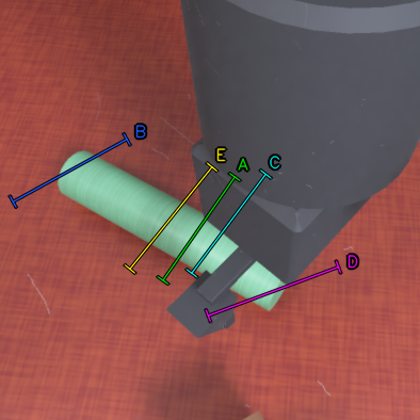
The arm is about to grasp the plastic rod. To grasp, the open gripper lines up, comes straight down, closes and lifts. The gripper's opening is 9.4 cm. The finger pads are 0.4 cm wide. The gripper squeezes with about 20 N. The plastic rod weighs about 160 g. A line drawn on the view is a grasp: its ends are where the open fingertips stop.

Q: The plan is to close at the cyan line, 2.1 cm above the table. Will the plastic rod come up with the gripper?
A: Yes
